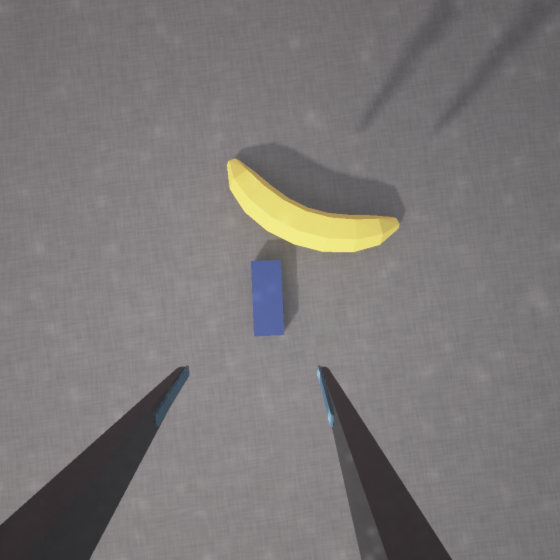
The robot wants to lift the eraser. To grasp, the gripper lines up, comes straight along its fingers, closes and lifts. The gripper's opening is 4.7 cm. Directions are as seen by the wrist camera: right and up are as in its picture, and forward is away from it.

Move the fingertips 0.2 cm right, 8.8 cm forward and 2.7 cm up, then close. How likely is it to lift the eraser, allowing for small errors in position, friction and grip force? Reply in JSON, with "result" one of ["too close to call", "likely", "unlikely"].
{"result": "likely"}
